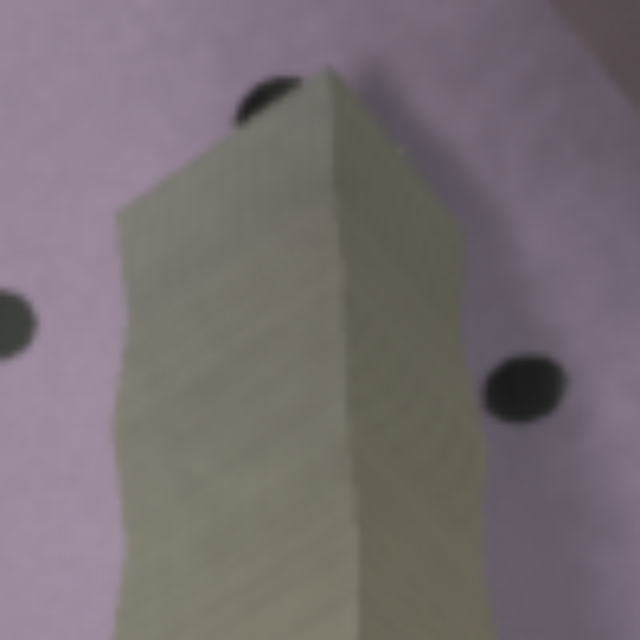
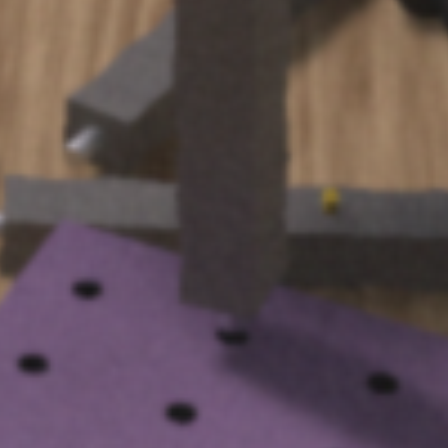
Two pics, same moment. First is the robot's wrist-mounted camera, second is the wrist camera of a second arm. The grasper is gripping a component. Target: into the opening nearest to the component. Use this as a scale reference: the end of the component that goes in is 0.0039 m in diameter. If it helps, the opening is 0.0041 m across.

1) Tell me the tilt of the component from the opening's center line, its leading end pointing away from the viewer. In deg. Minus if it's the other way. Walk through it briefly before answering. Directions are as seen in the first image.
Leading end at [287, 145]
30 mm back along its center line: [303, 549]
If it were straight, that would be at [384, 583]
The difference has a component of 48.1 px toward the viewer
At about 19.16 px/mm, that's 48.1 / 19.16 = 2.5 mm
Its rear end leans asin(2.5 / 30) = 5° that way, so its leading end points away from the viewer
=> 5

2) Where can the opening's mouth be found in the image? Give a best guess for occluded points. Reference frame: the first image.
[281, 117]

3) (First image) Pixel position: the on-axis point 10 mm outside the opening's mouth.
[310, 250]

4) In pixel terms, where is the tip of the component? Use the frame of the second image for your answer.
[233, 322]

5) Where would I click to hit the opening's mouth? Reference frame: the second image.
[231, 335]

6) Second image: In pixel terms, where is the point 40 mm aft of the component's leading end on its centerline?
[232, 49]

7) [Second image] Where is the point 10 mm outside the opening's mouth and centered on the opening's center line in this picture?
[241, 273]

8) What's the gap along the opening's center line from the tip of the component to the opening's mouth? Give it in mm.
2.1 mm

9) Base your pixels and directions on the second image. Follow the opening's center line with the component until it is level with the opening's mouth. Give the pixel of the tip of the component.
[231, 335]

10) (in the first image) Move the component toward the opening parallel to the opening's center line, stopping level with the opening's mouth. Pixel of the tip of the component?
[280, 117]
